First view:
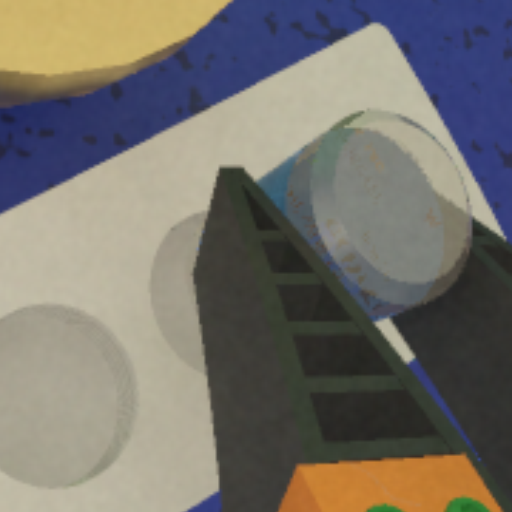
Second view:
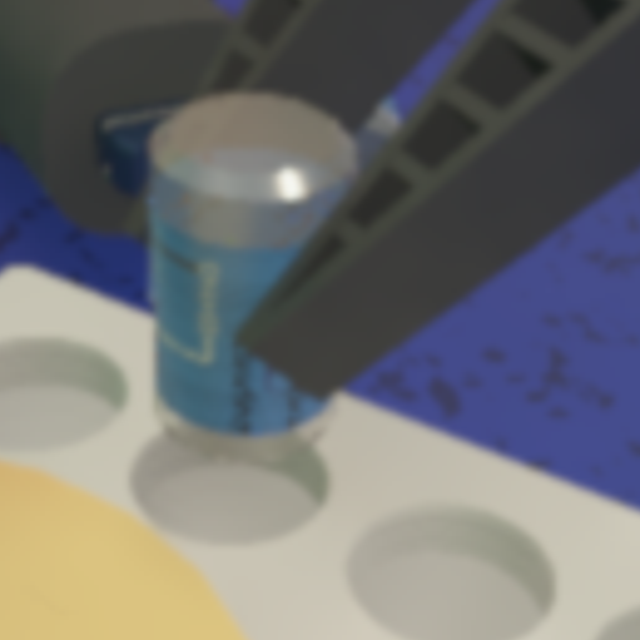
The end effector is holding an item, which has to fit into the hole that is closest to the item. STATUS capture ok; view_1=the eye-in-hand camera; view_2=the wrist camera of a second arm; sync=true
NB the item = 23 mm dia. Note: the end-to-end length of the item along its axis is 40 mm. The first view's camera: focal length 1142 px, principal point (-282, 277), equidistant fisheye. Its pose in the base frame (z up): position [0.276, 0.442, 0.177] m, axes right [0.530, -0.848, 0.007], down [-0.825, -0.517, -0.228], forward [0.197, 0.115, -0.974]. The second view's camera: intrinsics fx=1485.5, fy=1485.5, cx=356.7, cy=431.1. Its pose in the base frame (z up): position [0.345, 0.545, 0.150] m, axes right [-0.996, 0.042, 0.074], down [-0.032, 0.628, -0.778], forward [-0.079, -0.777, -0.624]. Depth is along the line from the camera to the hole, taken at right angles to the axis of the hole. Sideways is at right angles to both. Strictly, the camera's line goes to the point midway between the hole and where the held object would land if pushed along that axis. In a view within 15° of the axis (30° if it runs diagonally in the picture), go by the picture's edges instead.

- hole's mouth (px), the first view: (229, 293)
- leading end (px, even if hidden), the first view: (251, 282)
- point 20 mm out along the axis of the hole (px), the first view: (289, 262)
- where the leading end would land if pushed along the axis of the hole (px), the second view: (242, 483)
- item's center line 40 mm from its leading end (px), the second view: (254, 135)
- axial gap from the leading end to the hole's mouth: 11.4 mm
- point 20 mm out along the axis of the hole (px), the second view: (233, 356)
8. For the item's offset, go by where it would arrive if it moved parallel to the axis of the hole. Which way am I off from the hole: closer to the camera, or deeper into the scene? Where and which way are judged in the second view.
Closer to the camera.
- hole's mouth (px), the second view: (230, 477)
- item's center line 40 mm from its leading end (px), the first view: (402, 201)
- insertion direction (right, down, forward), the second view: [-0.07, 0.78, 0.62]
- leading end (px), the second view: (244, 416)
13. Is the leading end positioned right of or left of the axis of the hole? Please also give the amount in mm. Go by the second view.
right, 1.6 mm
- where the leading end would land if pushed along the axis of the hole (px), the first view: (219, 298)
